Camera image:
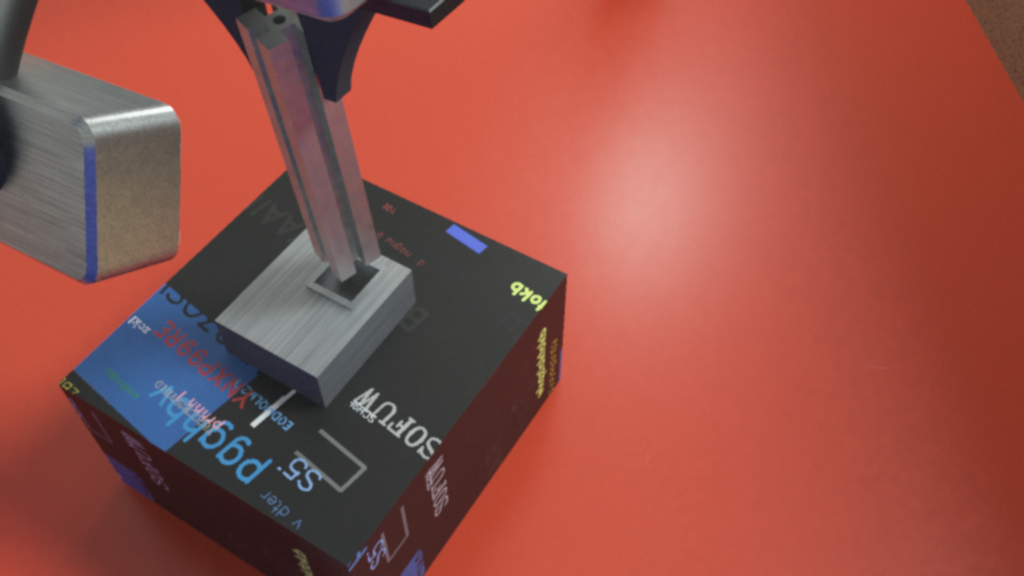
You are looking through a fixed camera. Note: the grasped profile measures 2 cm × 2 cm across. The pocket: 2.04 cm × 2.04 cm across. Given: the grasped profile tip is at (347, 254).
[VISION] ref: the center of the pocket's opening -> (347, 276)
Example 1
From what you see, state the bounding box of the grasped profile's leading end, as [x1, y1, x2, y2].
[314, 227, 381, 282]

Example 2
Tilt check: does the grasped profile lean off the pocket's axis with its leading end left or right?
right

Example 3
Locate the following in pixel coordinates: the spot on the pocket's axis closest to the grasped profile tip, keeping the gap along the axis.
(342, 255)

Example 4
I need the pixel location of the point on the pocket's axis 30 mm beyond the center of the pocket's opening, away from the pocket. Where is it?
(337, 229)

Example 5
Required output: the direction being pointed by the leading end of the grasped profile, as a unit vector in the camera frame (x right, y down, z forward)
[0.04, 0.56, 0.83]

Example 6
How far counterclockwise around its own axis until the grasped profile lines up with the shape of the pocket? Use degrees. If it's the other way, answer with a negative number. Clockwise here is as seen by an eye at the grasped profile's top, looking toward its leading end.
19

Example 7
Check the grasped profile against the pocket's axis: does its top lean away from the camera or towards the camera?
towards

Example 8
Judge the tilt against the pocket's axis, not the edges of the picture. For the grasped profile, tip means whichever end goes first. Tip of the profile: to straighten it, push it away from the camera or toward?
Toward

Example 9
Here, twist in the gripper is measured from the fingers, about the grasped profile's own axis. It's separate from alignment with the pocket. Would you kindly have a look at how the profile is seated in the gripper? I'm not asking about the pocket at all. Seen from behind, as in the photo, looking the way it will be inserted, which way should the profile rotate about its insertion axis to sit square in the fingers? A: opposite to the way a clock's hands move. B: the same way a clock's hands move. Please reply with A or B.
A

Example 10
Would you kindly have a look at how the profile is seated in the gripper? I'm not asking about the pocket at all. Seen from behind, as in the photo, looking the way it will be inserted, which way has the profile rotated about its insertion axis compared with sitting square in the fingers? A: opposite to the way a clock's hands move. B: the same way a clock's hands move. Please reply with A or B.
B

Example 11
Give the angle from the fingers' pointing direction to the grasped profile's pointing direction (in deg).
9

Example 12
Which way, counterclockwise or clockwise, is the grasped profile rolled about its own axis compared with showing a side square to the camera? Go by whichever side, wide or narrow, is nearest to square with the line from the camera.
counterclockwise

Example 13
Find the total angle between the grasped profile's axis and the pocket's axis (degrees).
5
